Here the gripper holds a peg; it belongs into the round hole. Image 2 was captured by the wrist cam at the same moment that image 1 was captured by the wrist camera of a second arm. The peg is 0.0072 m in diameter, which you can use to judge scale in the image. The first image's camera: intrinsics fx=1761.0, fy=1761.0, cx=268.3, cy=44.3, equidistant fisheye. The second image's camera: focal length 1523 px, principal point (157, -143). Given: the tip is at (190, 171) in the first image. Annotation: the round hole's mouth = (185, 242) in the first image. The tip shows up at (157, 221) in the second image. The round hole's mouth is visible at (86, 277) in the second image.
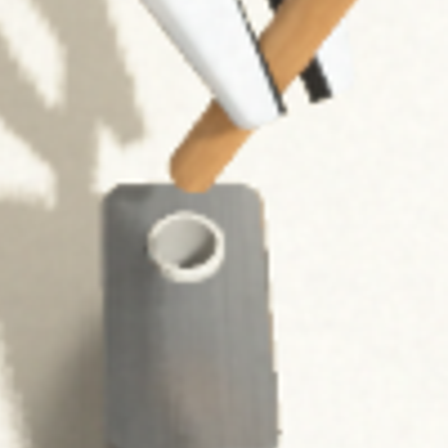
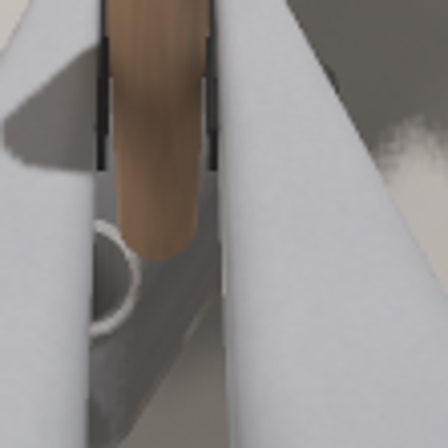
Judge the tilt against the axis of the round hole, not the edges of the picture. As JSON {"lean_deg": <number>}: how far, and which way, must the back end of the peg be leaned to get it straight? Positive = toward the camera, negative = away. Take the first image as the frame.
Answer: {"lean_deg": -5}
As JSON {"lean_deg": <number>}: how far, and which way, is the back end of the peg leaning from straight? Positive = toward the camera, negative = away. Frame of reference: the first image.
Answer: {"lean_deg": 5}
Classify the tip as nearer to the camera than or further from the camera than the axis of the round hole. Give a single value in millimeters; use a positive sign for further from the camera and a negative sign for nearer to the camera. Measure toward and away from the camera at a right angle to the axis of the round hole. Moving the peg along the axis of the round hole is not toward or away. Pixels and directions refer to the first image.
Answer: -3.7
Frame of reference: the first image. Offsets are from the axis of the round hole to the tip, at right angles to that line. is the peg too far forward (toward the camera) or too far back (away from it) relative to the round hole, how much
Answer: too far forward, 3.7 mm
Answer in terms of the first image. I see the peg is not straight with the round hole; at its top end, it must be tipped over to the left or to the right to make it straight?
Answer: It must be tipped to the left.
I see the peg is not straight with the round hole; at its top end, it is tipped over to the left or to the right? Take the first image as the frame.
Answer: It is tipped to the right.
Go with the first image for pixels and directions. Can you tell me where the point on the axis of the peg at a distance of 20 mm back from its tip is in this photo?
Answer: (246, 98)
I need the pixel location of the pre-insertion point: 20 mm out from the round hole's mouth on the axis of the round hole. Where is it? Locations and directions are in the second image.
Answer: (126, 258)
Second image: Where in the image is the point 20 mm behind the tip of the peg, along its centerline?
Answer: (157, 121)
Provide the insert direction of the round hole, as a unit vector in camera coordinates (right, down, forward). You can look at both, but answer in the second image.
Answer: [-0.23, 0.33, 0.91]
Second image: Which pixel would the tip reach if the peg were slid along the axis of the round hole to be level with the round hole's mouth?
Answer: (107, 247)
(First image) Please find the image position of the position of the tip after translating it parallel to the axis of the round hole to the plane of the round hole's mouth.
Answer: (186, 262)
